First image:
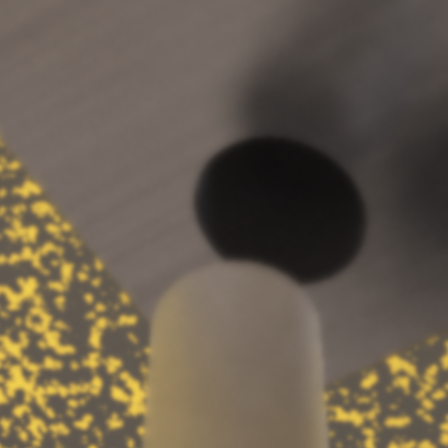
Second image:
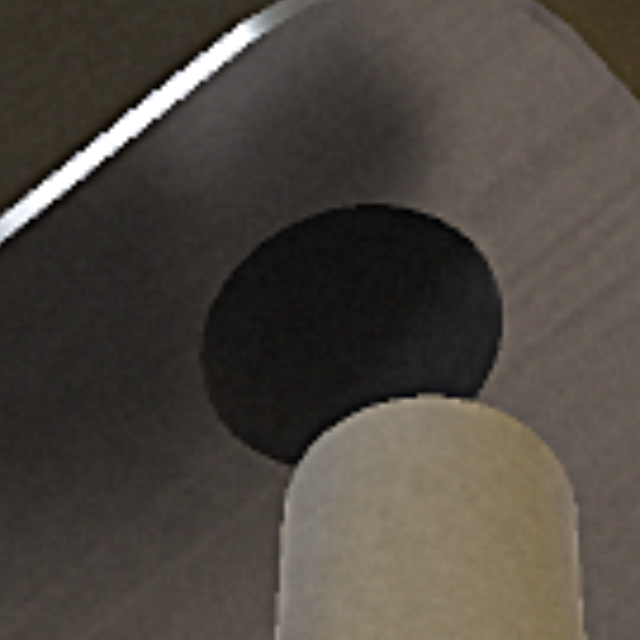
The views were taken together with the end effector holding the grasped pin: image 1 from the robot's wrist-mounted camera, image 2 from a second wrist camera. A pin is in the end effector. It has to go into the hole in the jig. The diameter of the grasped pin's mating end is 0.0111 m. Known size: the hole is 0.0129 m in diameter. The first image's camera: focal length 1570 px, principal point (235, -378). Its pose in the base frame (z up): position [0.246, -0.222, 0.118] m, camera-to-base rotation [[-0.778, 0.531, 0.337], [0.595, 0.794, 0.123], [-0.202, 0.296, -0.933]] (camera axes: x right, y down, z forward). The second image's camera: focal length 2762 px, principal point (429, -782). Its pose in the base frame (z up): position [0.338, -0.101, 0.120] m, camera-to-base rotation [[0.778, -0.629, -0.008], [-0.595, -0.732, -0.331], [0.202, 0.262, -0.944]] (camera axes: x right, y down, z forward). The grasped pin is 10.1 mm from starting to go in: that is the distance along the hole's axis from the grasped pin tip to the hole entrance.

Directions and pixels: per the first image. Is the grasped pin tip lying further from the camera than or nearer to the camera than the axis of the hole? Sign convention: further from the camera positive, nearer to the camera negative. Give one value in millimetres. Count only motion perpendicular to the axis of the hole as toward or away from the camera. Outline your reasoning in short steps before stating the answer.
The first image: tip at (235, 315), hole at (279, 212)
The second image: tip at (429, 489), hole at (353, 339)
Let g be the gap along the axis, d the offset away from the first image's camera, and s the offset to the right in the first image
s ≈ -1.0 mm
In the first image it looks 7.1 mm out along the axis: 0.63 g + 0.77 d + 0.01 s = 7.1
In the second image it looks 6.0 mm out along the axis: 0.63 g - 0.71 d - 0.33 s = 6.0
Solving: g = 10.1 mm, d = 1.0 mm
Final answer: 1.0
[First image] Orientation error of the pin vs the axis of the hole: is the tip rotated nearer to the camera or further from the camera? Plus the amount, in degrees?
4° further
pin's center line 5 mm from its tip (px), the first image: (235, 370)
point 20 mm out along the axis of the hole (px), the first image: (221, 424)
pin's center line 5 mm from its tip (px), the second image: (429, 587)
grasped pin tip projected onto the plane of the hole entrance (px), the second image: (381, 321)
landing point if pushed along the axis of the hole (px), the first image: (263, 218)
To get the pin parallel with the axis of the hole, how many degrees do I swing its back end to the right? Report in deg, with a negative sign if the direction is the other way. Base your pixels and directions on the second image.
12
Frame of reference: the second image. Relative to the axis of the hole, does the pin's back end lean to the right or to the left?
left
